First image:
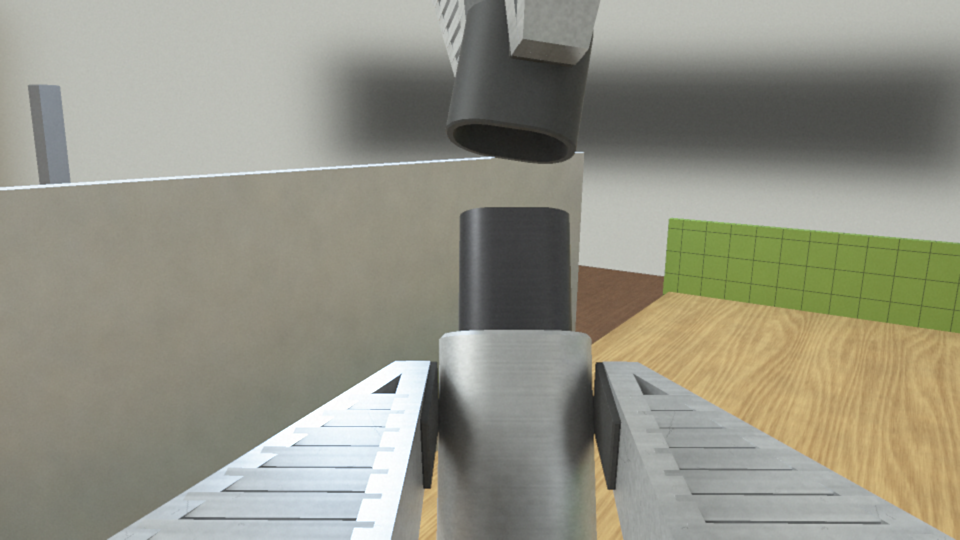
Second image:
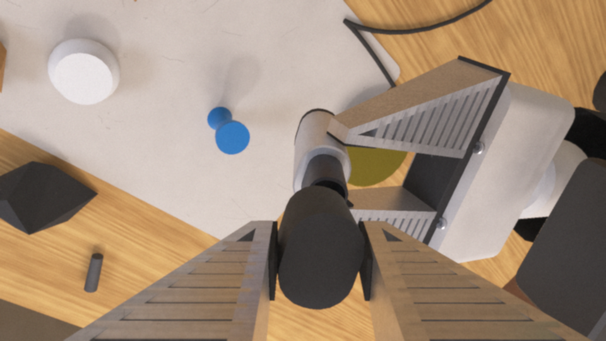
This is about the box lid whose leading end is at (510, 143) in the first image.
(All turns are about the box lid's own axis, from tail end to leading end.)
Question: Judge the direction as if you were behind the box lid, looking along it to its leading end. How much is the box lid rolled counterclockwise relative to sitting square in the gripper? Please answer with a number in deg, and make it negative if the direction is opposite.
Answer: -17
